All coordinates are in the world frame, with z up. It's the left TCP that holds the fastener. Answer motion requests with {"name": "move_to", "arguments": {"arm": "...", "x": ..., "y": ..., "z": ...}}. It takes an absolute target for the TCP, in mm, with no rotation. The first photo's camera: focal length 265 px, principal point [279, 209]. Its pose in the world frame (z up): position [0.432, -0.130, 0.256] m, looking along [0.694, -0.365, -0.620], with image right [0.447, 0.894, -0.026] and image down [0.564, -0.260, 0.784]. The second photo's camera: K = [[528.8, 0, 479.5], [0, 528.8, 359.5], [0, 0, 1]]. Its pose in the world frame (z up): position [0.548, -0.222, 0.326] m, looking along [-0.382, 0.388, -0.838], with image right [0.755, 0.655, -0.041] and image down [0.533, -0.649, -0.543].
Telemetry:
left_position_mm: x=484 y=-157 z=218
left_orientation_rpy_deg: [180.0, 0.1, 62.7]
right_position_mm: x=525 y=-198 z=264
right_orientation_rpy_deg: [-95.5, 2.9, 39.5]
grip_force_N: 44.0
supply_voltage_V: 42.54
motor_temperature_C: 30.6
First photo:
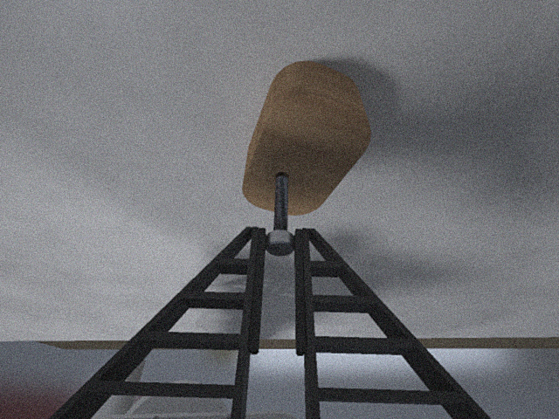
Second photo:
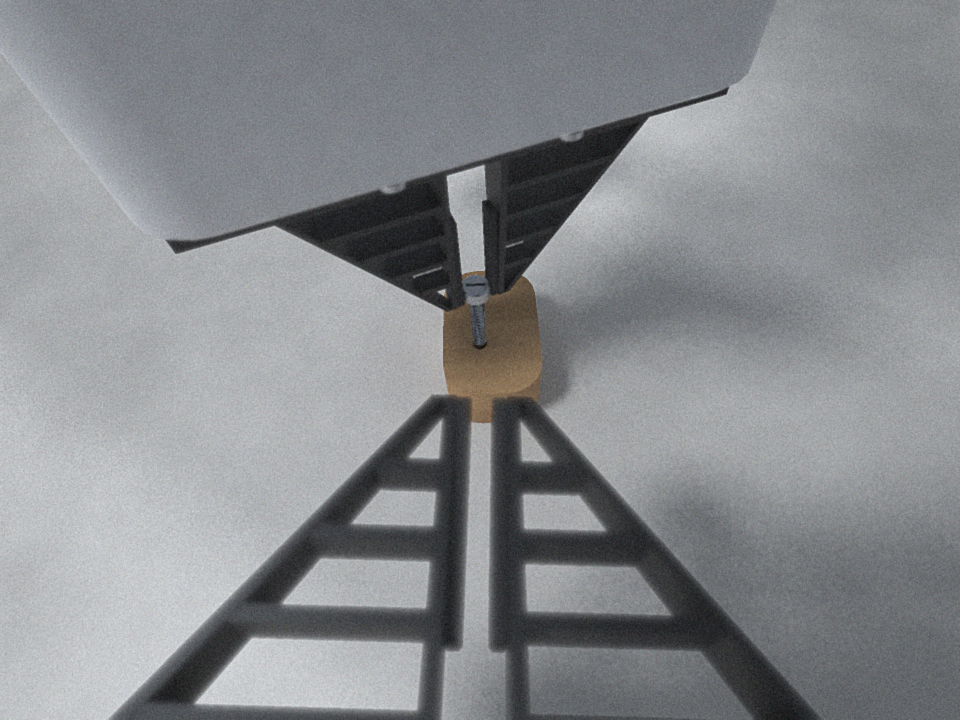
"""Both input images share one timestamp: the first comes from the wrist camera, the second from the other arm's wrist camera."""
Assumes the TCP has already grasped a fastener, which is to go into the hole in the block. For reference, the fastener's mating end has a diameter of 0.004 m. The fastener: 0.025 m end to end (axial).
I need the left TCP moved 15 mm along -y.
{"name": "move_to", "arguments": {"arm": "left", "x": 484, "y": -172, "z": 218}}

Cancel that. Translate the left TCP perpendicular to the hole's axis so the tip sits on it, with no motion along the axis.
{"name": "move_to", "arguments": {"arm": "left", "x": 484, "y": -157, "z": 218}}
